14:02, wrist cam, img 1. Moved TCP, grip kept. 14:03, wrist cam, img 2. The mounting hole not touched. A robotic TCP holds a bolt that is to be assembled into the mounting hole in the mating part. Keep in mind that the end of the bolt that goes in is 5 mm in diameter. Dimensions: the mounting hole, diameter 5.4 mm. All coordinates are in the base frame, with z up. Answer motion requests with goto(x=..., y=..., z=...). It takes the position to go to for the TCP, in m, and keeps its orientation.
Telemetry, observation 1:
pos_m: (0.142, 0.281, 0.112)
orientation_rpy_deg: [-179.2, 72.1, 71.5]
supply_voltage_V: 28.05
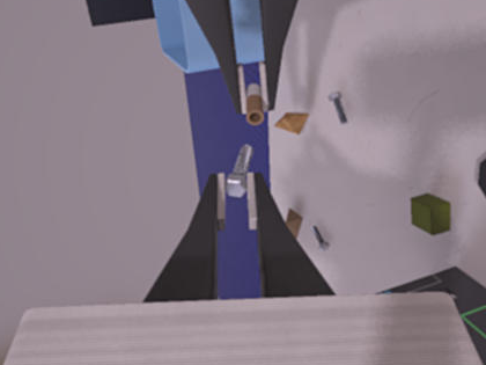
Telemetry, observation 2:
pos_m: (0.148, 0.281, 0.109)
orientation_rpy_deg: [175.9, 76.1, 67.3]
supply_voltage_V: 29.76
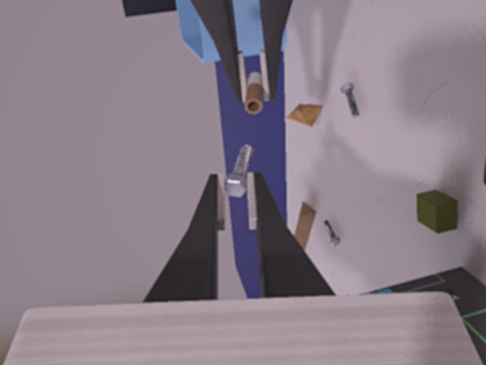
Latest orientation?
[175.9, 76.1, 67.3]
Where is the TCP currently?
(0.148, 0.281, 0.109)
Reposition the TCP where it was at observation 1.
goto(x=0.142, y=0.281, z=0.112)
